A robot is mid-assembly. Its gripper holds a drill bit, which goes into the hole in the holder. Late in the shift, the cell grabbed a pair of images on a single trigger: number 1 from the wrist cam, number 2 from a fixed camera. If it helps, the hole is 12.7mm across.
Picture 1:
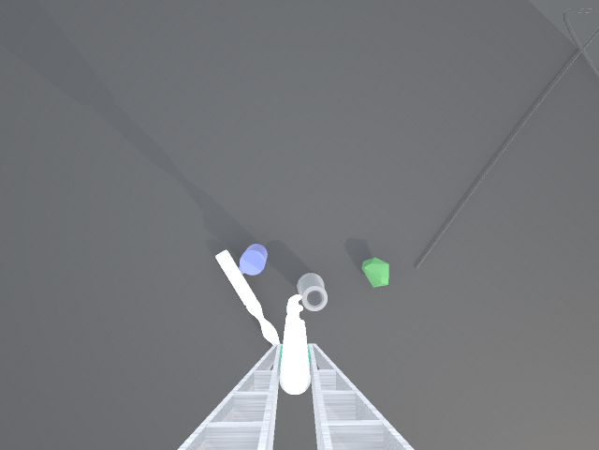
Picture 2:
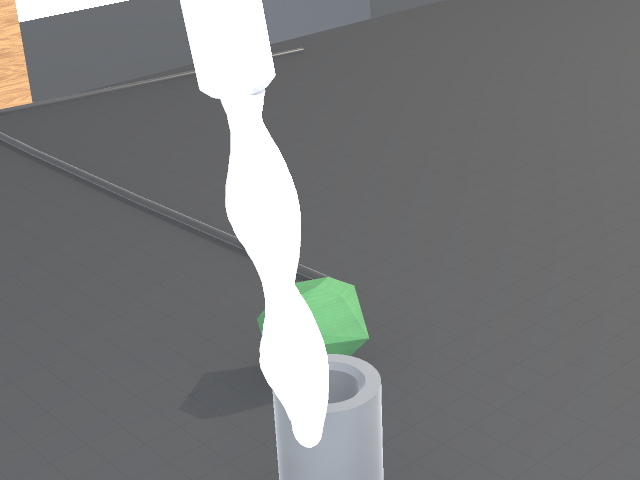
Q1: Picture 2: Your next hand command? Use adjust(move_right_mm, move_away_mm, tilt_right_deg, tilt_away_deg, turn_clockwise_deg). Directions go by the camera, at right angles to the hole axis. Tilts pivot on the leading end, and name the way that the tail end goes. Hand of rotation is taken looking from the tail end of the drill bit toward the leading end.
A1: adjust(4.1, 15.7, 7, 1, 0)
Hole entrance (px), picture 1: (314, 298)
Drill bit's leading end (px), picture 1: (295, 298)
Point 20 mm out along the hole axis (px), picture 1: (318, 308)
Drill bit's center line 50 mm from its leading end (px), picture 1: (295, 319)
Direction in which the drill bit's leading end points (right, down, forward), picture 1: [-0.02, 0.02, 1.00]
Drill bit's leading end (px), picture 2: (307, 428)
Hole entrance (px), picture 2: (326, 381)
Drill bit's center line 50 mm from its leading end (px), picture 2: (256, 173)
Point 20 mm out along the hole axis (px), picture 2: (321, 290)
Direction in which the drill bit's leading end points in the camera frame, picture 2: [0.16, 0.88, 0.44]
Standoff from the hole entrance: 0 mm
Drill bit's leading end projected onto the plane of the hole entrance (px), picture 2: (307, 429)
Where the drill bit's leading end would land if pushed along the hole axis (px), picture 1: (295, 298)
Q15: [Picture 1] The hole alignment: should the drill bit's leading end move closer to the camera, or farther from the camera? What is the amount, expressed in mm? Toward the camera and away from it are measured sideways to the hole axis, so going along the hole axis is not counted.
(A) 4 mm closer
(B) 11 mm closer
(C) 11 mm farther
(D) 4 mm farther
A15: D
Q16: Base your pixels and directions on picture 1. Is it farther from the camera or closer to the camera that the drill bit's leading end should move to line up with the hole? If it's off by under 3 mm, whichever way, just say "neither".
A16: Farther
